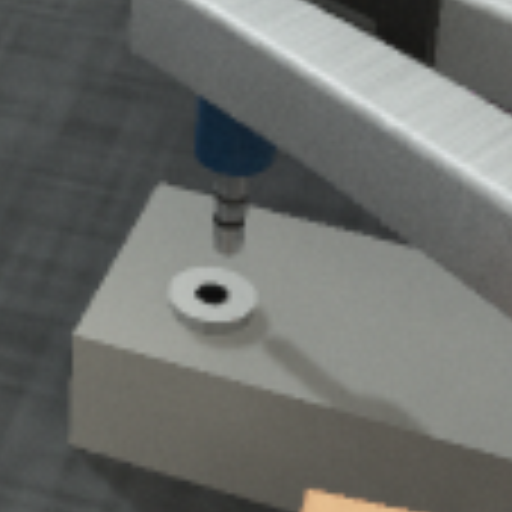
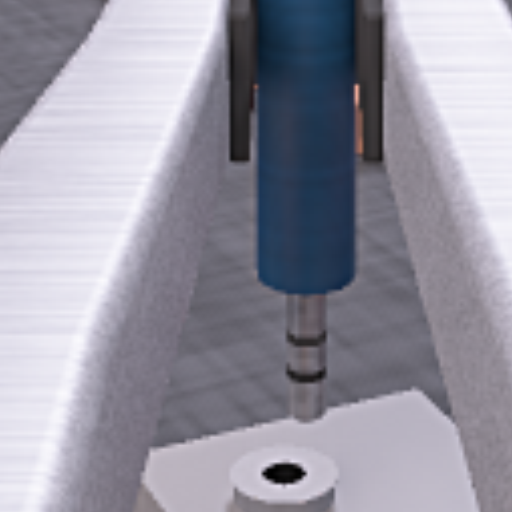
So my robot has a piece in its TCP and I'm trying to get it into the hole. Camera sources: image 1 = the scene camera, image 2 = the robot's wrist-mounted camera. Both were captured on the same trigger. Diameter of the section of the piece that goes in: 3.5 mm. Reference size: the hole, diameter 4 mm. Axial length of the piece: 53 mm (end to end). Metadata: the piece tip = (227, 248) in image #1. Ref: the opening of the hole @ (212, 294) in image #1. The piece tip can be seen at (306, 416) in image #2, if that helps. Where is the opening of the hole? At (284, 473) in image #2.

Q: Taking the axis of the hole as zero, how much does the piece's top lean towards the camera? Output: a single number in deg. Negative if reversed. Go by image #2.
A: 0

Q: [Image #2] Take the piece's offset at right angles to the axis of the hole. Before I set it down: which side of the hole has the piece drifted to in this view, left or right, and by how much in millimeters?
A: Right, 2 millimeters
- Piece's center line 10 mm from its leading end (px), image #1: (232, 180)
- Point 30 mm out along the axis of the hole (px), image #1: (227, 86)
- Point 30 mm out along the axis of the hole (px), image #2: (283, 166)
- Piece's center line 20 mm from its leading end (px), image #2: (306, 211)
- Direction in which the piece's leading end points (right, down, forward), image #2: [0.00, 0.97, 0.23]
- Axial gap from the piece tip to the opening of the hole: 6 mm
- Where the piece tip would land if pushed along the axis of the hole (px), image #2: (306, 473)
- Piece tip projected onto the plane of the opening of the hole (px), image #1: (224, 287)
